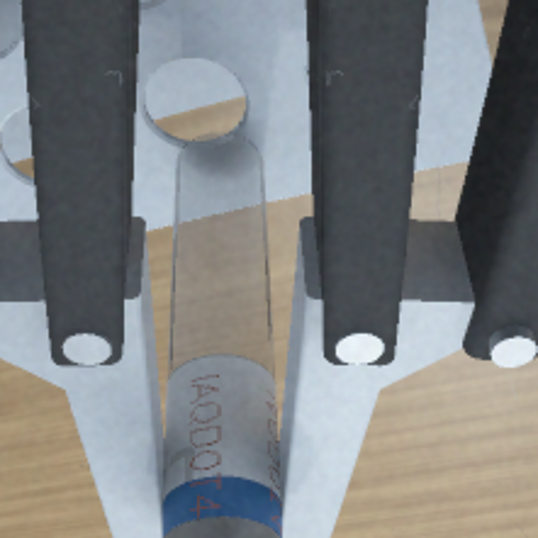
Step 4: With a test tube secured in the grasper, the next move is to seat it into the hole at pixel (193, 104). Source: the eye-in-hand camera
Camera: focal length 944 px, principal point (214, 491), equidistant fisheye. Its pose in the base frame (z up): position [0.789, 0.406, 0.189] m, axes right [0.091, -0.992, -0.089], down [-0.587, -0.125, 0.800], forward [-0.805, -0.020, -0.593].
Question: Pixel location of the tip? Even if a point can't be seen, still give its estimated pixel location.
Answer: (219, 163)

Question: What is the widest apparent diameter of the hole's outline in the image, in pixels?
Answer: 103 px

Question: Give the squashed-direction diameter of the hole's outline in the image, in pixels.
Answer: 86 px

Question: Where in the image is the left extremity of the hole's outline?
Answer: (143, 96)

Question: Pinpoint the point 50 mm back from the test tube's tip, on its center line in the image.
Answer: (221, 390)

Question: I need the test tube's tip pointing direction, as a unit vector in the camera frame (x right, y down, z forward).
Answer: [0.00, -0.86, 0.52]

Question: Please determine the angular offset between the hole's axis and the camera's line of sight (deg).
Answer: 30.5°

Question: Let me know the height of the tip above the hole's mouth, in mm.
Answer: 3 mm

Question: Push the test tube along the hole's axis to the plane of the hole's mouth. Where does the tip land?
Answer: (221, 153)

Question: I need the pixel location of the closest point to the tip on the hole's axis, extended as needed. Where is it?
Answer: (191, 113)

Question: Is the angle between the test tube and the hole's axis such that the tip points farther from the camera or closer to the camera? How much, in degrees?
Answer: Closer, 4.6°

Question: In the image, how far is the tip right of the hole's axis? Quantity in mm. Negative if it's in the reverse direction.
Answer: 6

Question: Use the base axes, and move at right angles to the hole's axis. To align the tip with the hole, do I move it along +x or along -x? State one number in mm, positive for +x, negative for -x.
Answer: 9

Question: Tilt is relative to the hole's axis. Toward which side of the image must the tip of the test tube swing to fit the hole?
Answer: Right

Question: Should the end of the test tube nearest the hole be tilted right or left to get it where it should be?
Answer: right

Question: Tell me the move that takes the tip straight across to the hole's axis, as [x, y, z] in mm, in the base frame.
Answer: [9.4, 5.6, 0.0]

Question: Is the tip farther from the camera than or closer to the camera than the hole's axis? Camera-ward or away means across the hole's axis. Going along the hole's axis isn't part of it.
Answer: Farther

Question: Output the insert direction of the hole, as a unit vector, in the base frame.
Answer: [0.00, 0.00, -1.00]

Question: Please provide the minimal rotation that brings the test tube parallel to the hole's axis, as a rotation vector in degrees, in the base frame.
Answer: [-6, 5, 0]
